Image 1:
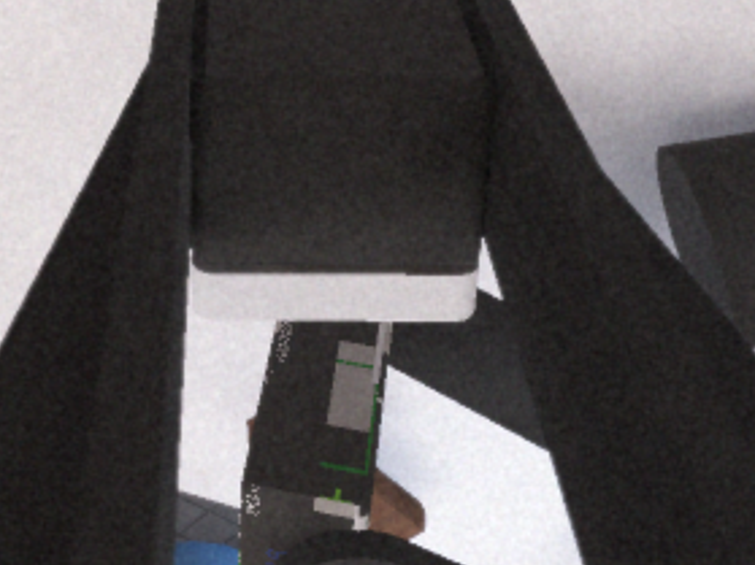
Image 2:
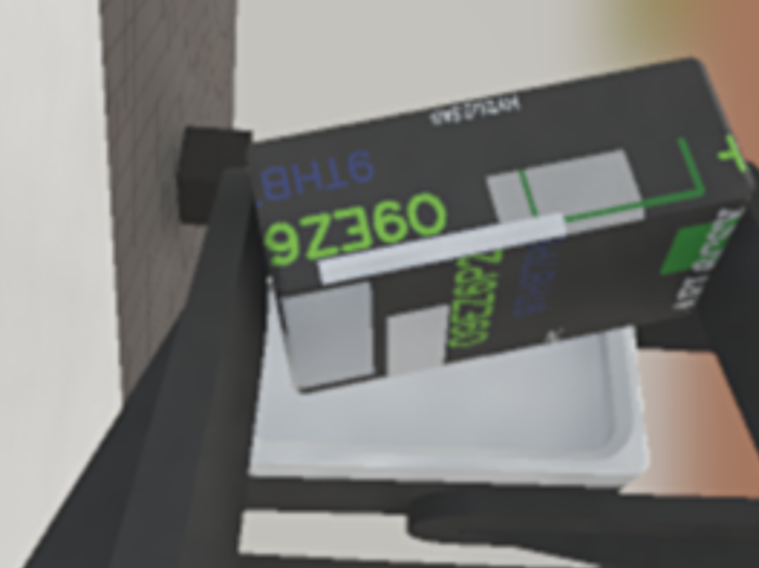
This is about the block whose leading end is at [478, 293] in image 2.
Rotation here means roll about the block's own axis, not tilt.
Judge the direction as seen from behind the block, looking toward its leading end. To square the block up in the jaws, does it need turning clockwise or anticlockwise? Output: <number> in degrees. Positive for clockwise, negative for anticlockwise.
+11.6
